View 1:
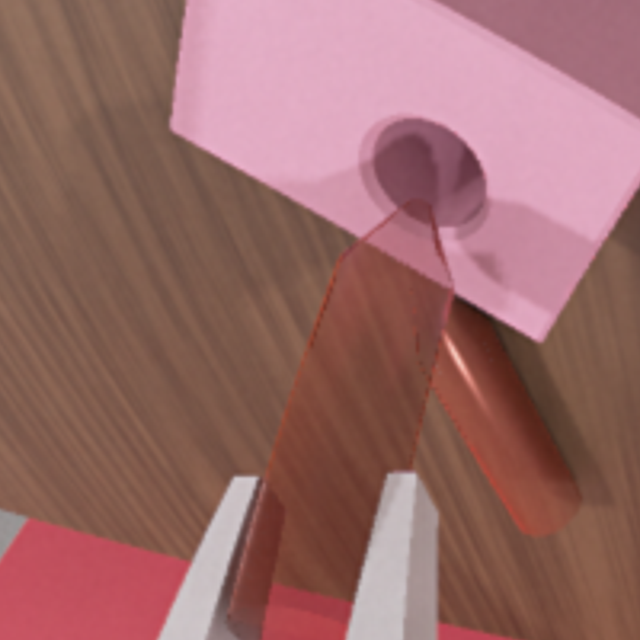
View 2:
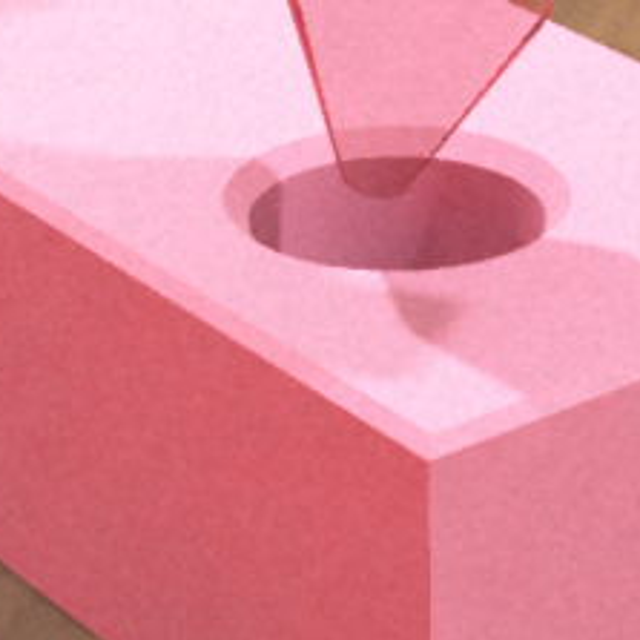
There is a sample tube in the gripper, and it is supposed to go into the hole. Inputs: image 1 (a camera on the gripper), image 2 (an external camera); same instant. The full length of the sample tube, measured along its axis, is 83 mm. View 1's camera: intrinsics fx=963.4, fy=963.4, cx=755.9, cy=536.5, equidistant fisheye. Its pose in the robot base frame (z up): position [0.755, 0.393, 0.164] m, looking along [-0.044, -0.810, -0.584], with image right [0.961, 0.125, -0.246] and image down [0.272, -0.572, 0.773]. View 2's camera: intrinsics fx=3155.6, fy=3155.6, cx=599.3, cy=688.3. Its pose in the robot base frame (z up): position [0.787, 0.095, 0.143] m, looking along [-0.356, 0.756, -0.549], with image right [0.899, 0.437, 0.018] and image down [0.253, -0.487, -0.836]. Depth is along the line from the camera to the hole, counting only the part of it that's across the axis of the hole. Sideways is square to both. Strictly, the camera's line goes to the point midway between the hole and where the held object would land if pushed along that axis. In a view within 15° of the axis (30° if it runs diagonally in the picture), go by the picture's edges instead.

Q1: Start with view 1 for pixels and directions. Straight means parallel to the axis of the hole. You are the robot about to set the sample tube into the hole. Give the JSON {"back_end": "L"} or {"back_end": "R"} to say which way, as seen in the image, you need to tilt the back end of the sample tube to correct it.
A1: {"back_end": "L"}
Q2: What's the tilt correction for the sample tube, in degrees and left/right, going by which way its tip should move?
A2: 15.2° right
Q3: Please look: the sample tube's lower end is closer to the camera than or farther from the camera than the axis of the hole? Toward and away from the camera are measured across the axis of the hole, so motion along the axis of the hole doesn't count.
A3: Farther
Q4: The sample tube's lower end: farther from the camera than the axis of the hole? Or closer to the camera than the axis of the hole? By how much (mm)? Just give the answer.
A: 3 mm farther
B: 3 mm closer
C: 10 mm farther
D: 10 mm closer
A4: A
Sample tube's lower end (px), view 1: (418, 209)
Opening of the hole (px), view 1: (423, 180)
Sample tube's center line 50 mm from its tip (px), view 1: (348, 435)
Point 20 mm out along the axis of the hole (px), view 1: (366, 245)
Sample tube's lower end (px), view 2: (374, 178)
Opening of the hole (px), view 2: (397, 195)
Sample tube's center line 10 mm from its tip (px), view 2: (395, 71)
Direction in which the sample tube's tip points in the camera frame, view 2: [-0.21, 0.69, 0.69]
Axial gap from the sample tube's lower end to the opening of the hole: 3 mm
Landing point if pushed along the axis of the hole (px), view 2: (374, 216)
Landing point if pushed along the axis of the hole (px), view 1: (427, 199)
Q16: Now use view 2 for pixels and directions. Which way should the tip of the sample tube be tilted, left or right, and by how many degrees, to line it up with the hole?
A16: Right, 10.3 degrees
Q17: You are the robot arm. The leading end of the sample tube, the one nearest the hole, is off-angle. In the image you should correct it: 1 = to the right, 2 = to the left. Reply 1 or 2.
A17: 1
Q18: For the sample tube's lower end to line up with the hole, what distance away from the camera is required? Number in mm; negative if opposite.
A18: +4
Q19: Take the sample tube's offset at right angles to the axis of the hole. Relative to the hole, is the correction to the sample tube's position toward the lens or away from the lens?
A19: Away from the lens
